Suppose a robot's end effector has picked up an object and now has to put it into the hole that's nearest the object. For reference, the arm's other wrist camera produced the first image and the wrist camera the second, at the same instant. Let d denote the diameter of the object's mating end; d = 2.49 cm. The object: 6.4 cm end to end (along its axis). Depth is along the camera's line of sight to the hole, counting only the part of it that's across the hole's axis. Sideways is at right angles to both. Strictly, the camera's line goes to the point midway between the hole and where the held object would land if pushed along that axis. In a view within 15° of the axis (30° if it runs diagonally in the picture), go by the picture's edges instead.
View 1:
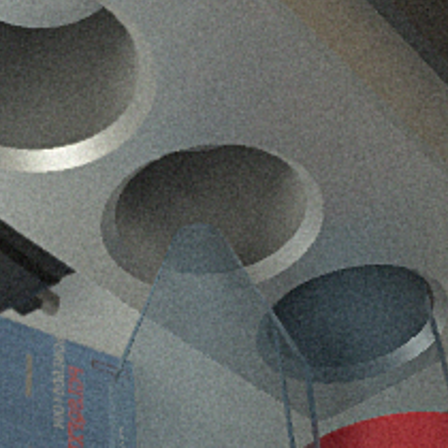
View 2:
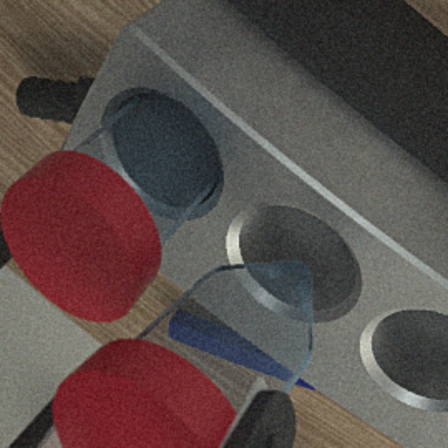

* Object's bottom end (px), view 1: [197, 235]
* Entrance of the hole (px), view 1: [212, 223]
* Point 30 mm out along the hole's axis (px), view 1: [234, 405]
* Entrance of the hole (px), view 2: [292, 265]
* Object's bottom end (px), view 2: [298, 273]
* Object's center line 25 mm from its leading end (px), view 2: [244, 333]
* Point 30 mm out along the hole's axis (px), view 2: [235, 359]
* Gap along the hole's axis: 2.4 mm
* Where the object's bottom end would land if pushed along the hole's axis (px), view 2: [303, 266]
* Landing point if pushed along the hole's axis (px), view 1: [195, 222]
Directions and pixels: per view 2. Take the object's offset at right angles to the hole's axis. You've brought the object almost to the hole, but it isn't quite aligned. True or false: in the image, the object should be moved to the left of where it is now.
True
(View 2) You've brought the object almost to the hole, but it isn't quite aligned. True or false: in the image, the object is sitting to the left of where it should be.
False
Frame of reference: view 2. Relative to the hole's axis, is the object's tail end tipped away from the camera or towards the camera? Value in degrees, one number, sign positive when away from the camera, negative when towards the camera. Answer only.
-7
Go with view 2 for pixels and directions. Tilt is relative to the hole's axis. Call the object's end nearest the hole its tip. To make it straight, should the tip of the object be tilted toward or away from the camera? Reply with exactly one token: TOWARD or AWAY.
TOWARD
